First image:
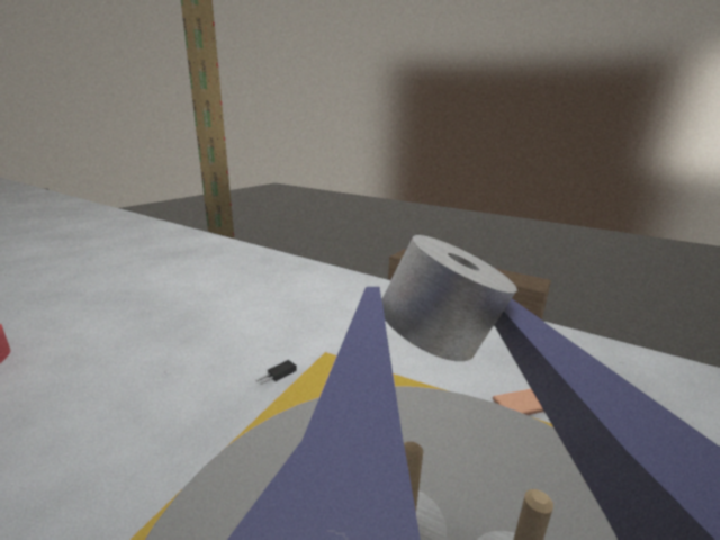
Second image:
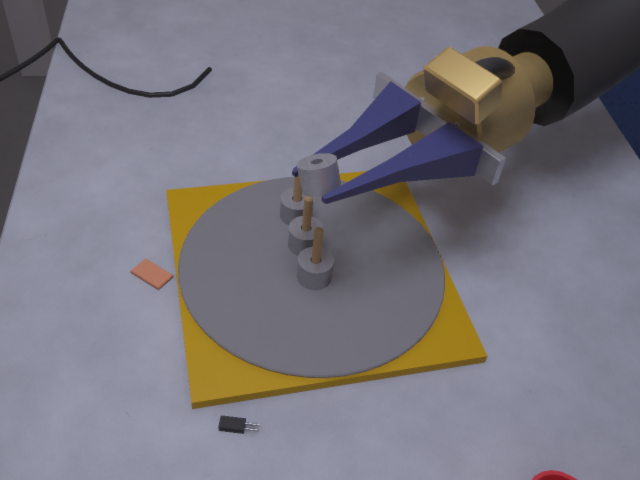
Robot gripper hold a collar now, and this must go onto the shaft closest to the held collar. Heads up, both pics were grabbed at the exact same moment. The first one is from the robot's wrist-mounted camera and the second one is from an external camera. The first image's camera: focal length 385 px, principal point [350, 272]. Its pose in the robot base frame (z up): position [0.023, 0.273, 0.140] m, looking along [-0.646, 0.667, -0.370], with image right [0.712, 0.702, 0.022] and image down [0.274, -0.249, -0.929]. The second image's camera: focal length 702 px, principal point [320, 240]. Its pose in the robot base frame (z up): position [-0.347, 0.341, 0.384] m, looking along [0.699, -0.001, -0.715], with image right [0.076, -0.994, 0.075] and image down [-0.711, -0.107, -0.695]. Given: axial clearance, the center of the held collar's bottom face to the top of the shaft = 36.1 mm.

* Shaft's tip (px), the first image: [412, 446]
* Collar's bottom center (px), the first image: [426, 327]
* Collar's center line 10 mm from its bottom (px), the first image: [446, 292]
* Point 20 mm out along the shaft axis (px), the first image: [418, 385]
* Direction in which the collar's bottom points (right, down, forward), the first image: [-0.39, 0.85, 0.34]
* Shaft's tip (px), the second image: [319, 229]
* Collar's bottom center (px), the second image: [321, 188]
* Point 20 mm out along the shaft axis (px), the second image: [321, 206]
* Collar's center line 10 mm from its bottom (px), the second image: [318, 173]
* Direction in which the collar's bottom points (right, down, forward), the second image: [0.17, 0.86, 0.48]
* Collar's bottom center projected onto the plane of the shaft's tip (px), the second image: [317, 229]
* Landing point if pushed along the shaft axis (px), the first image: [413, 443]
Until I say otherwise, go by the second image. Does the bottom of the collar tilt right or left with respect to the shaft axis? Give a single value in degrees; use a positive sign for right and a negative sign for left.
15
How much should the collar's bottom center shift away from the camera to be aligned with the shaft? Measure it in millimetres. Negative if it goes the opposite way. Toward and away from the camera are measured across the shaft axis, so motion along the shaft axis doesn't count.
0.4
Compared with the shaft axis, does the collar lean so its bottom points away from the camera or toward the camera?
Toward
